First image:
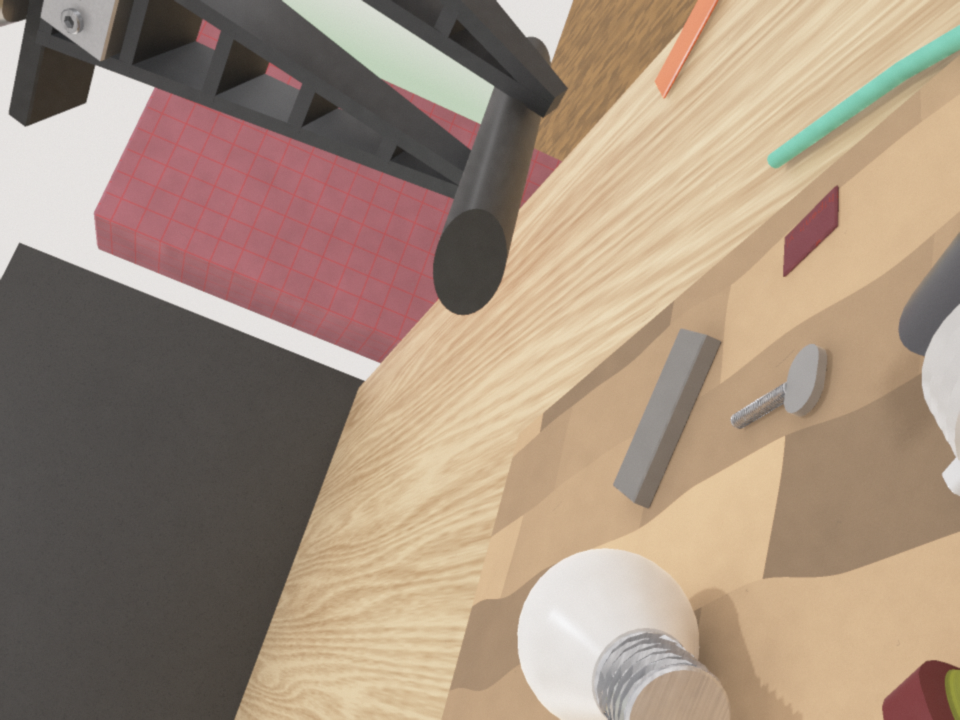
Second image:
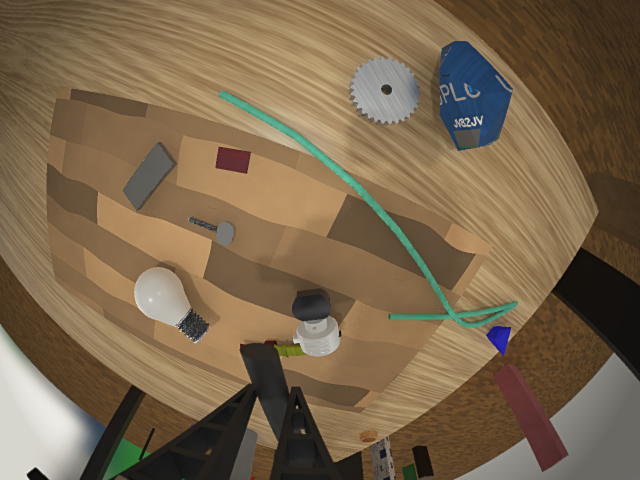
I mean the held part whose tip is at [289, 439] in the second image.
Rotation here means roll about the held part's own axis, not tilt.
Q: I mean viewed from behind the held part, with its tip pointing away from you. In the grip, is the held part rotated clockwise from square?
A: yes
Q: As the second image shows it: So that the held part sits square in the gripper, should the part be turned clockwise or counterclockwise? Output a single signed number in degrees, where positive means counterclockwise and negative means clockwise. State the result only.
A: +13.4
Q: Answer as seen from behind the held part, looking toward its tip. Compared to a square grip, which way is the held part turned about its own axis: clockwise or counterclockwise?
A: clockwise
